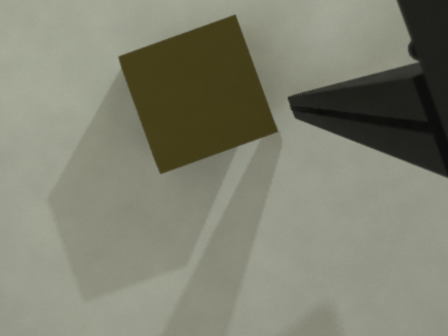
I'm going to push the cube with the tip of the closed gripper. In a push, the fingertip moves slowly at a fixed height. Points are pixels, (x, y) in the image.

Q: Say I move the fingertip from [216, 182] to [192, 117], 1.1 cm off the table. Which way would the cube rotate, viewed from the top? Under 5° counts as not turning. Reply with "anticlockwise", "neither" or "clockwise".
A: neither
